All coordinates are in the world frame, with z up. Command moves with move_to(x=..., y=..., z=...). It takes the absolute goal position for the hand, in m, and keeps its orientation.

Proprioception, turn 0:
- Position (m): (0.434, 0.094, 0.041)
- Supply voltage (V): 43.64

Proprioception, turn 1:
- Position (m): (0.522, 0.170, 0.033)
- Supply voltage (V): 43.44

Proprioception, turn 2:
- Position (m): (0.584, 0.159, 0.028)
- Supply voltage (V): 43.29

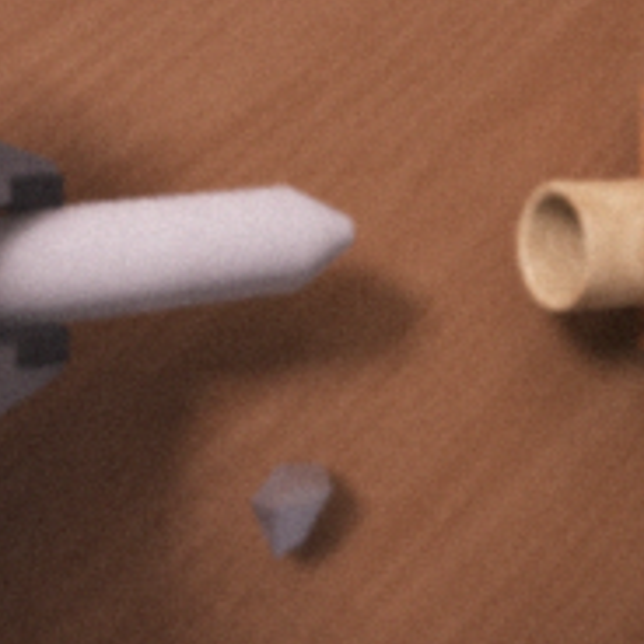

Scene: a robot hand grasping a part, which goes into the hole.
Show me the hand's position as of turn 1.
(0.522, 0.170, 0.033)
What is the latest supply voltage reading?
43.29 V
